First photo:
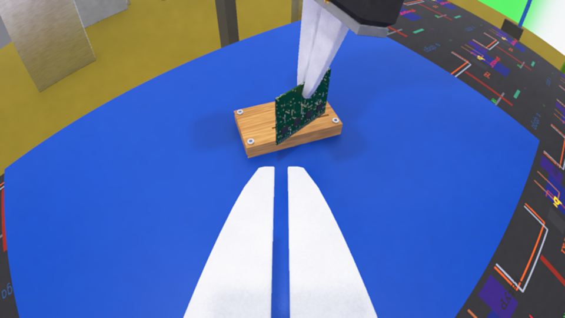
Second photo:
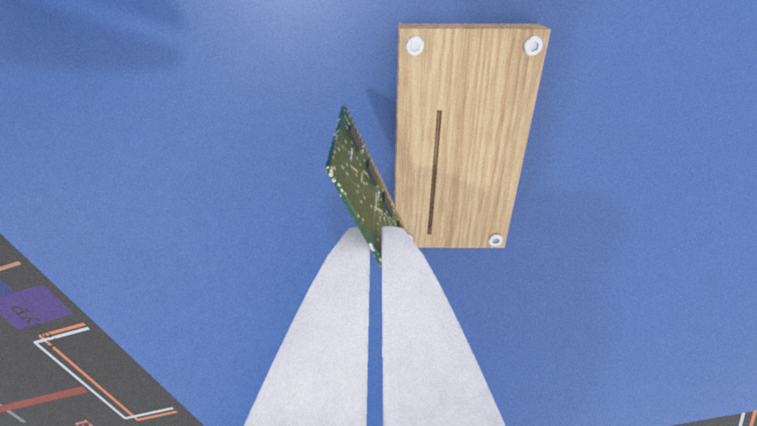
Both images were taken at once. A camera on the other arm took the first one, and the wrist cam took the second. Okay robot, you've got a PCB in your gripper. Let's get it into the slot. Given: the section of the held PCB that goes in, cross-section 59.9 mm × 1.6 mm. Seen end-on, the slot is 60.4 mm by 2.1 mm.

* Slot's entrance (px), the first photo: (301, 121)
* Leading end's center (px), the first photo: (301, 127)
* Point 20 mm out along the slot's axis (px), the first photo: (302, 105)
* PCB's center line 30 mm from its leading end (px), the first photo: (303, 101)
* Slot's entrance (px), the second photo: (434, 178)
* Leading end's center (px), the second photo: (377, 175)
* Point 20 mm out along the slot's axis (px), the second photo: (439, 201)
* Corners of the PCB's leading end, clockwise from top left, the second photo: (342, 108), (346, 106), (407, 230), (403, 232)
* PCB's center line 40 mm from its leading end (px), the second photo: (376, 235)
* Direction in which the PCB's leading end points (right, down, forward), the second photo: [0.01, -0.54, 0.84]
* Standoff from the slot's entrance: 17.3 mm
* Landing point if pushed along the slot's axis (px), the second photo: (378, 156)
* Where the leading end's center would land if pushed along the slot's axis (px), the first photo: (300, 141)
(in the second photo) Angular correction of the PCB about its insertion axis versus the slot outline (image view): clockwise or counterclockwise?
clockwise
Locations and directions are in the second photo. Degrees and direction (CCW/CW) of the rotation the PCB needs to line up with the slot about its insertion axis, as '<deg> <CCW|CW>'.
24 CW
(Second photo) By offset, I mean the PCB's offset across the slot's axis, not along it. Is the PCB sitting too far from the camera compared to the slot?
No
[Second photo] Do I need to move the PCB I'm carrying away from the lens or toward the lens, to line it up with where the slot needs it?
I need to move it away from the lens.
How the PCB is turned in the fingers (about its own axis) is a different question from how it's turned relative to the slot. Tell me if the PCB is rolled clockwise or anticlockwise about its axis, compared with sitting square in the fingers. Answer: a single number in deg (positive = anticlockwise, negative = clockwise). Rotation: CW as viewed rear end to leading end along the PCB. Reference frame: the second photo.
24
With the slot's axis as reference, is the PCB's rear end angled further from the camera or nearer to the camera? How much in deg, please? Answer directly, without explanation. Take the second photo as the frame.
0°
